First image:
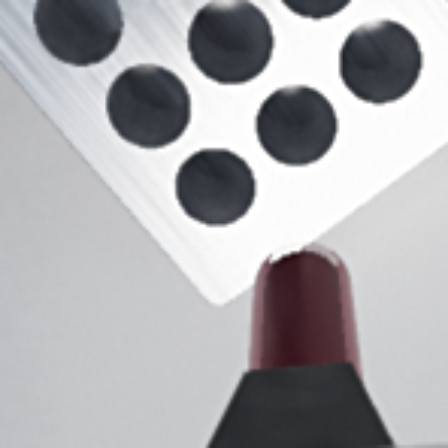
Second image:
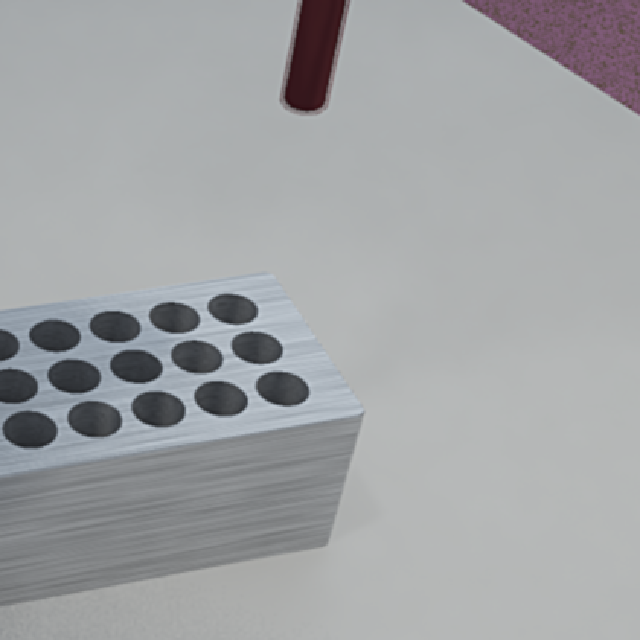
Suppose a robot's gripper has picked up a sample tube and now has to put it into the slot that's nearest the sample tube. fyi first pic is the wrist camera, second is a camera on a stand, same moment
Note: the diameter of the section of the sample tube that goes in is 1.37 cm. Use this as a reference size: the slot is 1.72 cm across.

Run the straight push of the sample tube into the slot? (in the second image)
Yes. It's lined up and straight, so guide it straight in.
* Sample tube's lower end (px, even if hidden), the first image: (302, 285)
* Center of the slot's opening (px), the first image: (296, 126)
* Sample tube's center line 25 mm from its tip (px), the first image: (304, 360)
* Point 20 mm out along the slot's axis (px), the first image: (298, 153)
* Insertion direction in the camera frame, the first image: [-0.04, -0.45, 0.89]
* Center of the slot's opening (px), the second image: (256, 347)
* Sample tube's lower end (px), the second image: (303, 104)
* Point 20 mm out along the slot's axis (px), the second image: (266, 298)
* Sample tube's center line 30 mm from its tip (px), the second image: (322, 6)
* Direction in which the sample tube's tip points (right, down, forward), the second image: [-0.02, 0.72, 0.69]
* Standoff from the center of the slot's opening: 89.5 mm
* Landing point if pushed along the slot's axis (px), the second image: (254, 347)
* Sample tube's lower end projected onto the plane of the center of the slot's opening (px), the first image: (294, 122)
